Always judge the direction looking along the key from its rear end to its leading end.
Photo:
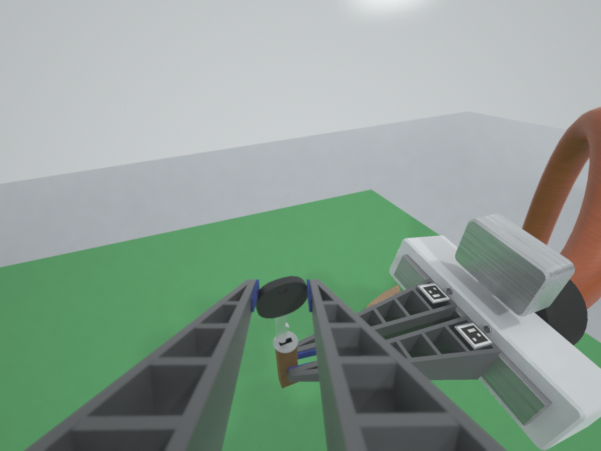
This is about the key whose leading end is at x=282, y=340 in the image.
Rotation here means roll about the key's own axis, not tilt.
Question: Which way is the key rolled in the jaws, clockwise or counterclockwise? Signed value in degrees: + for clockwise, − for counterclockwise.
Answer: -20
